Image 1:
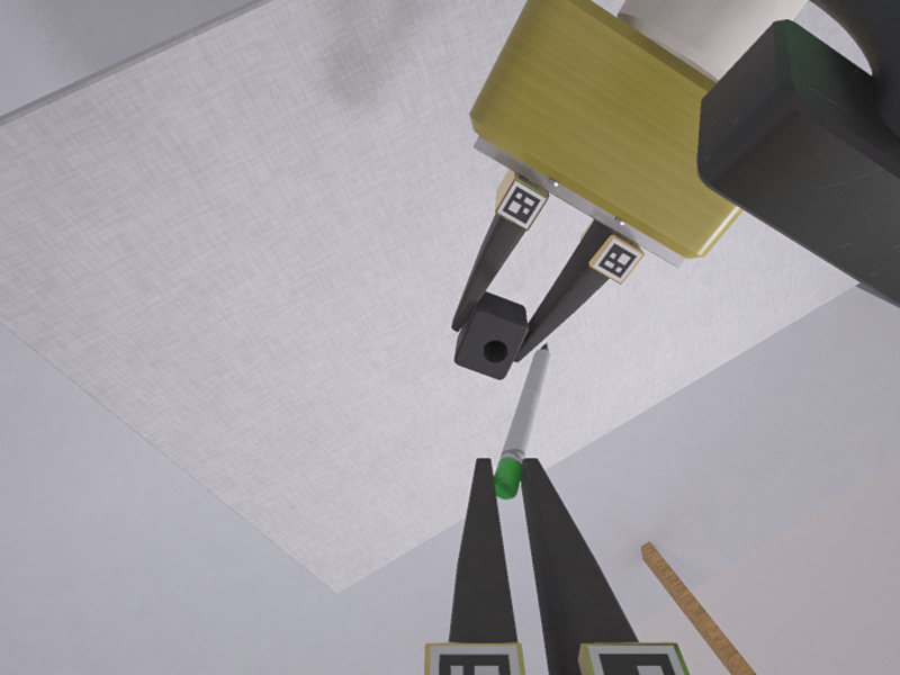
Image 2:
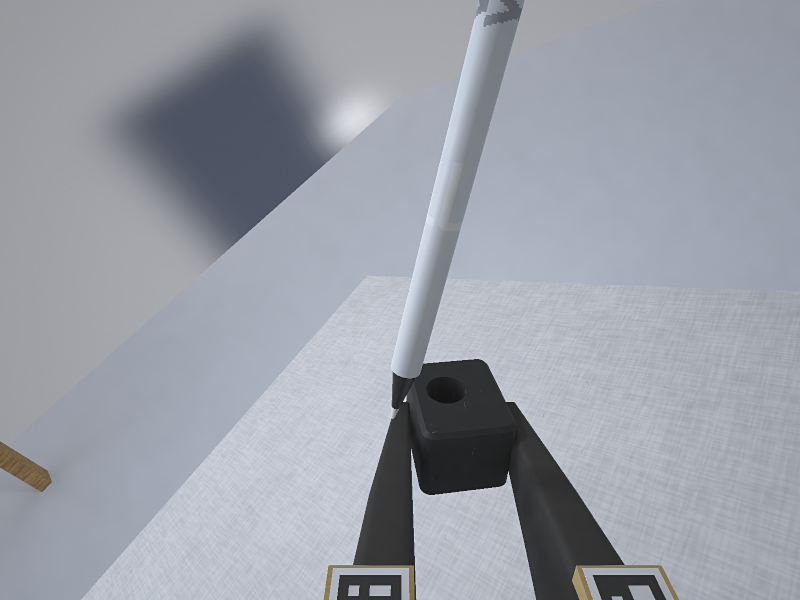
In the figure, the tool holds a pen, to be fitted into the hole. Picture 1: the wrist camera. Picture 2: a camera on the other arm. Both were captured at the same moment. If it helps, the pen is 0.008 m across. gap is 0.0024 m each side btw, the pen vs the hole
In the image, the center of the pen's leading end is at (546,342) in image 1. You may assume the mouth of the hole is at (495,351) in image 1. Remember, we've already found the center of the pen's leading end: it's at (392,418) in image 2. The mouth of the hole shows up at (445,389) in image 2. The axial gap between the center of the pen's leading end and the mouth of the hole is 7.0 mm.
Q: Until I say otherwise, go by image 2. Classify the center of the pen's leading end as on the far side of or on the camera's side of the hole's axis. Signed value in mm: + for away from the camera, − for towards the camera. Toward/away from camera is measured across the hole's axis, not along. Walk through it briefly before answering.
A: Image 2: leading end at (392,418), hole at (445,389)
Image 1: leading end at (546,342), hole at (495,351)
Let g be the gap along the axis, d the offset away from image 2's camera, and s the offset to the right in image 2
s ≈ -15.6 mm
In image 2 it looks -9.1 mm out along the axis: 0.75 g + 0.66 d + 0.04 s = -9.1
In image 1 it looks 24.6 mm across the axis (right is positive): -0.56 d - 0.83 s = 24.6
Solving: g = 7.0 mm, d = -20.8 mm
Answer: -20.8
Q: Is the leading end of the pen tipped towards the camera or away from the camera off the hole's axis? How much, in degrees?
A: Towards, 3°
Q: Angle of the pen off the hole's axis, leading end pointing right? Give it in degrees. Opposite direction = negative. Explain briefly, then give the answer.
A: Leading end at (392,418)
50 mm back along its center line: (435,254)
If it were straight, that would be at (392,254)
The difference has a component of 42.4 px right
At about 4.4 px/mm, that's 42.4 / 4.4 = 9.6 mm
Its rear end leans asin(9.6 / 50) = 11° that way, so its leading end points left
Answer: -11
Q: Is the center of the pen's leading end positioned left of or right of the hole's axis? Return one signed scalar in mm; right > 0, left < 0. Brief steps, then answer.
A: Leading end at (392,418), hole at (445,389)
Gap along the axis ≈ 7.0 mm
Pushed straight in, it lands at (392,436)
Its miss has a component of 51.1 px left
Scale that way ≈ 3.28 px/mm
Offset = 51.1 / 3.28 = 15.6 mm
Answer: -15.6
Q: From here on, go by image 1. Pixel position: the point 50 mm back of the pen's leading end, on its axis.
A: (532,390)
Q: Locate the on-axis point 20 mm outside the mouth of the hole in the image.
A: (495,370)
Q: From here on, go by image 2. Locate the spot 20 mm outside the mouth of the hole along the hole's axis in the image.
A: (449,339)
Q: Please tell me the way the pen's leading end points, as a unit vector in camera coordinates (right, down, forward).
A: [-0.20, 0.87, 0.46]
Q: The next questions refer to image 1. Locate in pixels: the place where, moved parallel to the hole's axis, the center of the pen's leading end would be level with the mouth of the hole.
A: (545,336)
